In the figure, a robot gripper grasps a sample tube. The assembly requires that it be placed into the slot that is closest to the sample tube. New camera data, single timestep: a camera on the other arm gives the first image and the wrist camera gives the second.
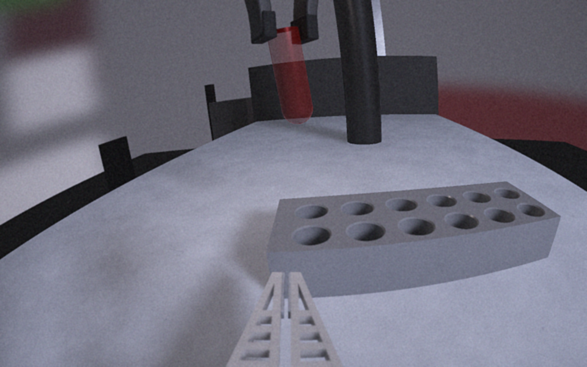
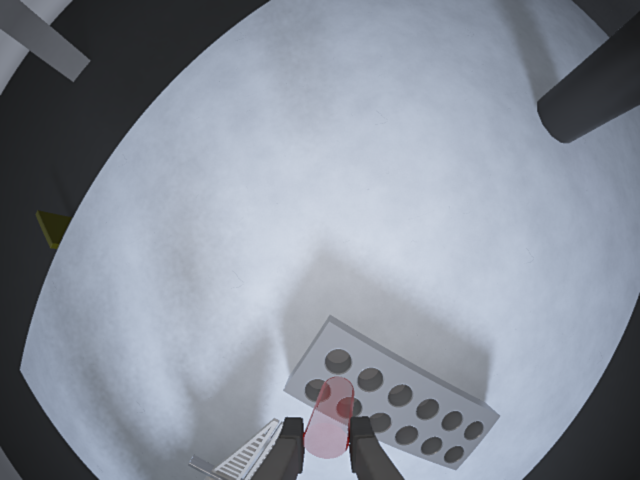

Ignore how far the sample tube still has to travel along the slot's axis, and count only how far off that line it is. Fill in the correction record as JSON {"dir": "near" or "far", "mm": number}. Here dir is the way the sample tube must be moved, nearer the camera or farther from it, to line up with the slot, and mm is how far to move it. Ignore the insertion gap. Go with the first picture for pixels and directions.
{"dir": "near", "mm": 4.1}
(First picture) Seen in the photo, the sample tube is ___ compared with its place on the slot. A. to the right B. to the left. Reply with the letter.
B
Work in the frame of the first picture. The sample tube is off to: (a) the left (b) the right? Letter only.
a
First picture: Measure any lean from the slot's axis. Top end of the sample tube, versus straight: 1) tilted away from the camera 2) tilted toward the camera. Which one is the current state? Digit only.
2
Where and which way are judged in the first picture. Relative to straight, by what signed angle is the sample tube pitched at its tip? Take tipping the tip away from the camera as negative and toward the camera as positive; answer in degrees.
-3.1°
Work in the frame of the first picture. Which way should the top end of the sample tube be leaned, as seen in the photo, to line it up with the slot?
Right
